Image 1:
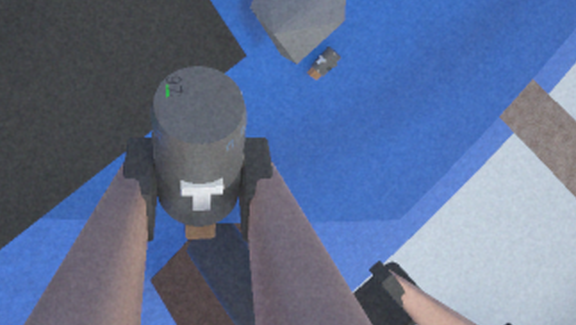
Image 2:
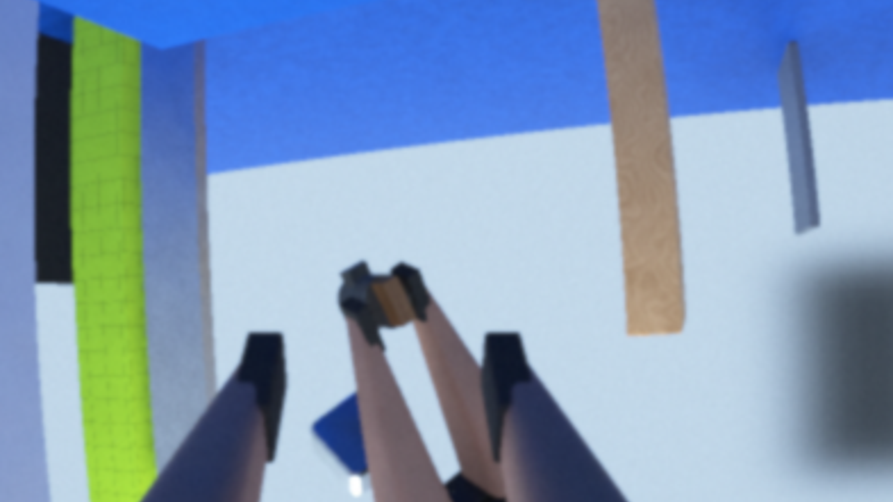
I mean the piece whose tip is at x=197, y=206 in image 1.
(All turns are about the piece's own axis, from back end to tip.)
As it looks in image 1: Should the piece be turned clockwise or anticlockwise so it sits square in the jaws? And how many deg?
4° clockwise
